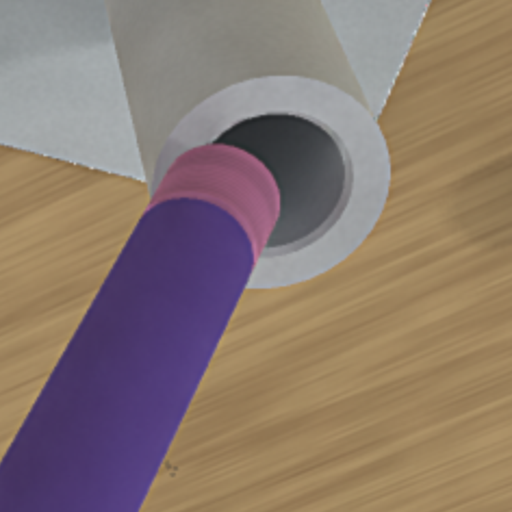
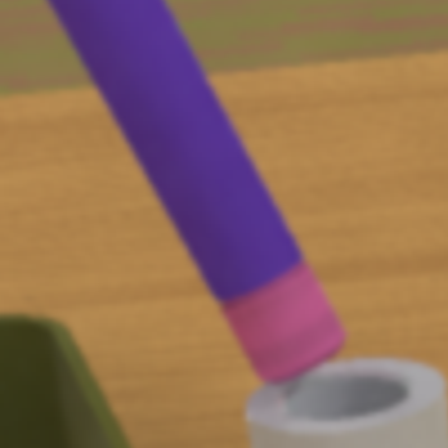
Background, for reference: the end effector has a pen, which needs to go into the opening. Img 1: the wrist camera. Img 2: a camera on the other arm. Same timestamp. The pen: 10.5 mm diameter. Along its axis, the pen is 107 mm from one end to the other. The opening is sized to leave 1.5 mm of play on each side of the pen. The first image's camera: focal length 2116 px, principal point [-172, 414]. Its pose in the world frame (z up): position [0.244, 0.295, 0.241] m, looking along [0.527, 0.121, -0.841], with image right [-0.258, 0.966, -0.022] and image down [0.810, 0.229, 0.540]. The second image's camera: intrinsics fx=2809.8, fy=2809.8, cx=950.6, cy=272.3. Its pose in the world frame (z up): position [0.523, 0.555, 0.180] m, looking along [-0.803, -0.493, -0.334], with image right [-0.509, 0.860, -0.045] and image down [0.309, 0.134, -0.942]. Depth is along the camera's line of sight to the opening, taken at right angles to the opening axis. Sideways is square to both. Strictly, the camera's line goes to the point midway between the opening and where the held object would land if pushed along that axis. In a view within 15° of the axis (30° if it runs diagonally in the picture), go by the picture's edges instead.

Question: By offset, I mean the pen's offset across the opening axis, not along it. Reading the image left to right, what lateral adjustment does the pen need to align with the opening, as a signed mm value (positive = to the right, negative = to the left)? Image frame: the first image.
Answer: +4.0 mm

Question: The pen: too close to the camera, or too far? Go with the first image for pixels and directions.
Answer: Too close

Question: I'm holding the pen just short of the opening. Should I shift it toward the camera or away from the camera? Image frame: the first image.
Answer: I should shift it away from the camera.

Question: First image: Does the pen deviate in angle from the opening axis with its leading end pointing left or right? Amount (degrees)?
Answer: 21.4 degrees right

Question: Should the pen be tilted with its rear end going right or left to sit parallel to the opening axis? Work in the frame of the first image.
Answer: right
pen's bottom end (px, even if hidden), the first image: [223, 192]
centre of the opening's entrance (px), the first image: [270, 185]
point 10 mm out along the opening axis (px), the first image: [288, 237]
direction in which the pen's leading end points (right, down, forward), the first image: [0.39, -0.55, 0.74]
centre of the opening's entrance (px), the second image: [345, 394]
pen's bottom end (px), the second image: [307, 364]
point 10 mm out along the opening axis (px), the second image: [334, 307]
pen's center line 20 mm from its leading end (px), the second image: [217, 202]
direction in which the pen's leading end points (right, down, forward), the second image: [0.41, 0.87, 0.27]
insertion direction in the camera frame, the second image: [0.05, 0.94, 0.33]
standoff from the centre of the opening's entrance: 2.9 mm
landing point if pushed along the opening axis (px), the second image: [310, 389]
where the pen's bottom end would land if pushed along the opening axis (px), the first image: [219, 177]
